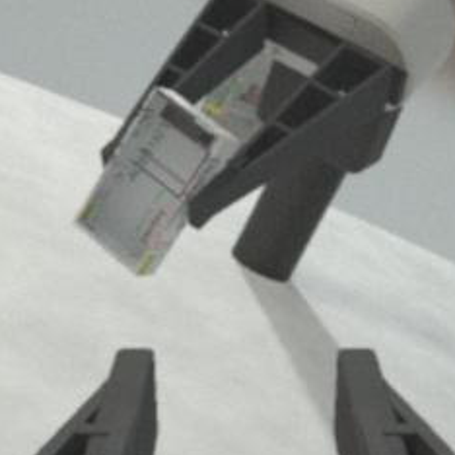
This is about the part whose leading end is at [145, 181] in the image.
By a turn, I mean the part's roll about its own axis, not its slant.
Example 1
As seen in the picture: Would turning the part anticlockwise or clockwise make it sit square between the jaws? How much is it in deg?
anticlockwise, 7°
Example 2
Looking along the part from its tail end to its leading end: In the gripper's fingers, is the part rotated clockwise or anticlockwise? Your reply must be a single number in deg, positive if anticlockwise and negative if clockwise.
7
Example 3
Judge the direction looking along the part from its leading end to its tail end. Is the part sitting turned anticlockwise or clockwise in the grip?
clockwise
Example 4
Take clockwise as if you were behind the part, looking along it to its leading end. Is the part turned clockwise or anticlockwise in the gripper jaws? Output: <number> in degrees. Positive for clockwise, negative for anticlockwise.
-7
